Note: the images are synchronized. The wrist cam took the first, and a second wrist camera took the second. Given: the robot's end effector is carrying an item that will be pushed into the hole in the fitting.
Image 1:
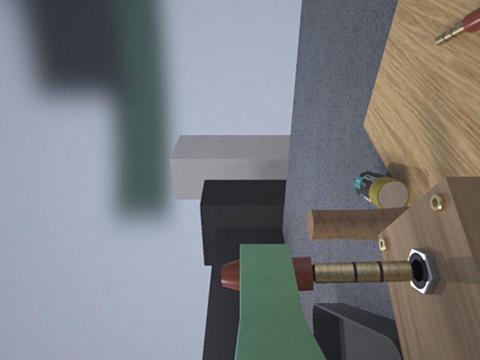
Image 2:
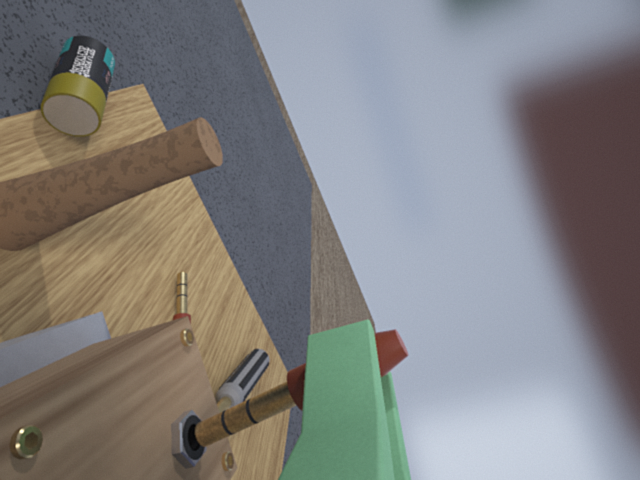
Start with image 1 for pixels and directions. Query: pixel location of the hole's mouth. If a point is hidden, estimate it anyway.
(417, 270)

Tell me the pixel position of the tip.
(411, 270)

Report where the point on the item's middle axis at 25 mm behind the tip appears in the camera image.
(328, 272)

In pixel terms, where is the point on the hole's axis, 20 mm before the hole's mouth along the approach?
(352, 270)

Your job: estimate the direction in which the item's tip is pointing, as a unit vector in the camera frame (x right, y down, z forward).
[0.98, -0.07, -0.17]

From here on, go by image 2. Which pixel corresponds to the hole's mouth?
(194, 437)

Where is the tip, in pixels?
(199, 435)

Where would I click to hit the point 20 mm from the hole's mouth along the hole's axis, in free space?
(263, 421)

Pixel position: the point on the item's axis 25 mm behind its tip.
(280, 398)

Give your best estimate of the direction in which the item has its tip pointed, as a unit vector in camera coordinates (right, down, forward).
[-0.87, 0.46, 0.17]

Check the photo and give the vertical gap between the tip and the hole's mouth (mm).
1.7

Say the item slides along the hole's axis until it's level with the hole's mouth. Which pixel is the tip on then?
(194, 436)

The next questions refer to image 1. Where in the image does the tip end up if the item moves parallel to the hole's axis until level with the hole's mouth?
(417, 270)

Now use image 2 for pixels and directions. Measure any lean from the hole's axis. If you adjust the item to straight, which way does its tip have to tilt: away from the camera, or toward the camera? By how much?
Toward the camera, 3 degrees

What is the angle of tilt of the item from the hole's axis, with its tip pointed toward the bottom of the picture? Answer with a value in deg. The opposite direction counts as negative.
10
